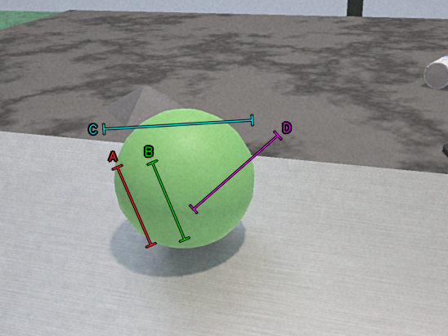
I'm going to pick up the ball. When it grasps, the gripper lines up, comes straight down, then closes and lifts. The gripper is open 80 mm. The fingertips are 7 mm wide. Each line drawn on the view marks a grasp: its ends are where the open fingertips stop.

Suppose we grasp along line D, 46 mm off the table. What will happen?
It slips out as the fingers close.
